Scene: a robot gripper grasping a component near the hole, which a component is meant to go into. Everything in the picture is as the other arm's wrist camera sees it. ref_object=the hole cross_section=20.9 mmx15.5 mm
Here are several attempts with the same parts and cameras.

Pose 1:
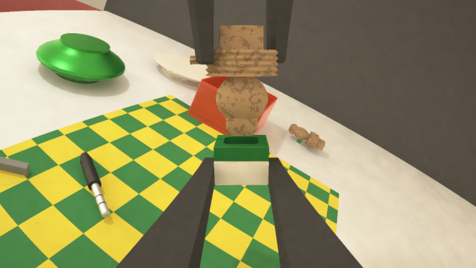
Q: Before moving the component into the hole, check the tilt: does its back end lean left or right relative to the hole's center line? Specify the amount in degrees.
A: 0 degrees
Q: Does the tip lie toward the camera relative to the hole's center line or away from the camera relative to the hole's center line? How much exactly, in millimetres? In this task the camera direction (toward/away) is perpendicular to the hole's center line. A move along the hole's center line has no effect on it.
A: 0 mm
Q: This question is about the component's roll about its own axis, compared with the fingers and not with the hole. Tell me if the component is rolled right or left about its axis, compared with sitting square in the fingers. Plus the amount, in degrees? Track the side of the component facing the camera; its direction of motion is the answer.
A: left, 24 degrees
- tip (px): (241, 133)
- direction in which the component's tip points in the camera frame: [0.00, 0.96, 0.28]

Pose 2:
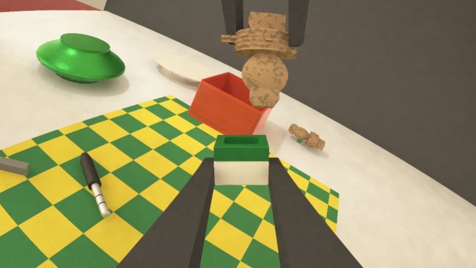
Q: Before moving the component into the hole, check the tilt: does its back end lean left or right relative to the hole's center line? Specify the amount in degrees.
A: right, 2 degrees
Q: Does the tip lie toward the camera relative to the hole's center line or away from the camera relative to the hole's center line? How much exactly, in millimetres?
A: away, 16 mm
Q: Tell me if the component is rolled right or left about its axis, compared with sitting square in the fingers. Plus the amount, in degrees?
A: right, 26 degrees
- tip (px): (263, 106)
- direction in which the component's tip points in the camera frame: [-0.05, 1.00, -0.02]

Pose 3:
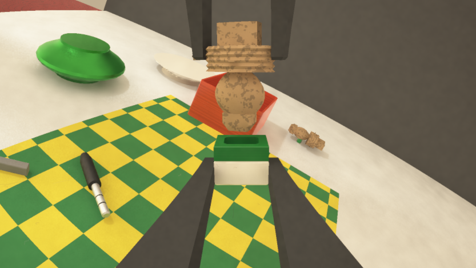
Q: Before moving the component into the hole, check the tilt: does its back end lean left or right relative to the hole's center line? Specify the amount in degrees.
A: 0 degrees
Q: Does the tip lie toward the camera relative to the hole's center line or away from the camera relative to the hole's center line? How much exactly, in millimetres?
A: away, 2 mm
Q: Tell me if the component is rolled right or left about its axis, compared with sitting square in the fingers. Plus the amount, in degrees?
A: right, 1 degree
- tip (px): (239, 129)
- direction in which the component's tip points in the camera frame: [0.00, 0.96, 0.28]

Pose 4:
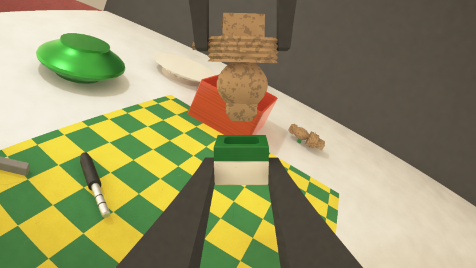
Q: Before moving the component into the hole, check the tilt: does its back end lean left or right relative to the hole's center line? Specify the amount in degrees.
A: right, 1 degree
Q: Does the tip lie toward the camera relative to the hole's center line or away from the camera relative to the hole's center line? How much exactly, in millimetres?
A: away, 5 mm
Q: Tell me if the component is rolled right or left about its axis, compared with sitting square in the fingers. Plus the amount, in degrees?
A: 0 degrees
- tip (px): (241, 119)
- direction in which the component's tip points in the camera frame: [-0.03, 0.96, 0.28]

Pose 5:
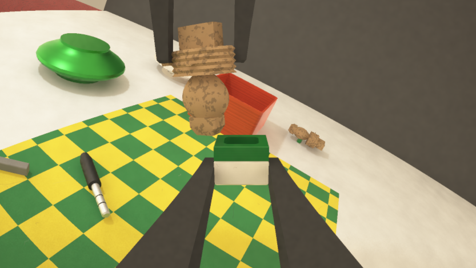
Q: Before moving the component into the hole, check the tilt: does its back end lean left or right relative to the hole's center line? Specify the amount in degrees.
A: left, 4 degrees
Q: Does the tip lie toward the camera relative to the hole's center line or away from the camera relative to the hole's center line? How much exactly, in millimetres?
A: toward, 2 mm
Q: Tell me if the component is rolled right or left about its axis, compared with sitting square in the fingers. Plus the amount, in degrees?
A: left, 26 degrees
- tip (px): (208, 133)
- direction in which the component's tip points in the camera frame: [0.06, 0.96, 0.27]
